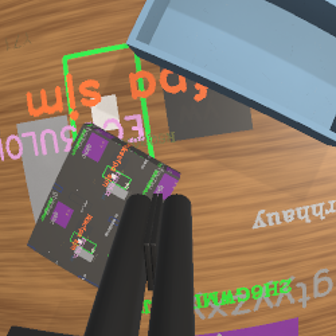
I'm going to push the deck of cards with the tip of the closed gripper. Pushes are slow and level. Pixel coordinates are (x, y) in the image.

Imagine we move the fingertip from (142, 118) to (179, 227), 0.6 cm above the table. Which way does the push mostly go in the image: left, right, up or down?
down

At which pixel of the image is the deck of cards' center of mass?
(100, 211)

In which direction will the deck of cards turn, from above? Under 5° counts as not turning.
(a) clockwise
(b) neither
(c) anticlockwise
a
